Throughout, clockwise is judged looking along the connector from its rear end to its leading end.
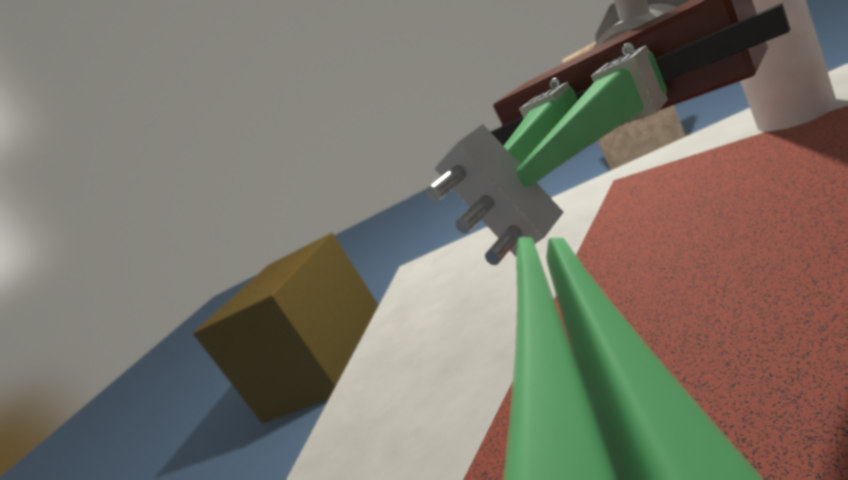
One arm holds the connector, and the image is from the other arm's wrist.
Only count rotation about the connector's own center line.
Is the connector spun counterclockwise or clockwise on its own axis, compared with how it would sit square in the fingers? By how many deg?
19° clockwise

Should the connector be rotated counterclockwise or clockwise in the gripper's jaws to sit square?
counterclockwise
